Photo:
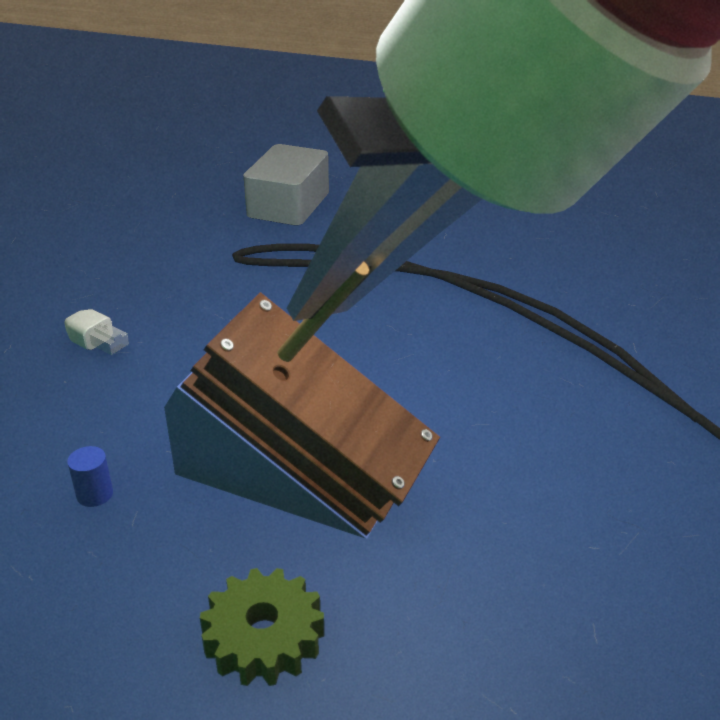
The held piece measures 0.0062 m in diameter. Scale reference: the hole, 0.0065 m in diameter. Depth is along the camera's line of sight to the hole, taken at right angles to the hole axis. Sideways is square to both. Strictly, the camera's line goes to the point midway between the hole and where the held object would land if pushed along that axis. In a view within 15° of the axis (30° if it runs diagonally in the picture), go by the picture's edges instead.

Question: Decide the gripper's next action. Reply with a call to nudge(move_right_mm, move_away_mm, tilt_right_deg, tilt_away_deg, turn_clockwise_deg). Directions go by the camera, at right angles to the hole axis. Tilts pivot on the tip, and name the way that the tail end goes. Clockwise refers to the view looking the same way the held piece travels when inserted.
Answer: nudge(3.0, 2.4, -3, 1, 0)
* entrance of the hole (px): [281, 372]
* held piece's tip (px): [285, 354]
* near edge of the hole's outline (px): [278, 377]
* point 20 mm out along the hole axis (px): [304, 342]
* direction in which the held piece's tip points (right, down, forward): [-0.51, 0.52, 0.69]
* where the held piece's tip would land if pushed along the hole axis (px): [272, 371]
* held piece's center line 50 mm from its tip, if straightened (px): [348, 268]
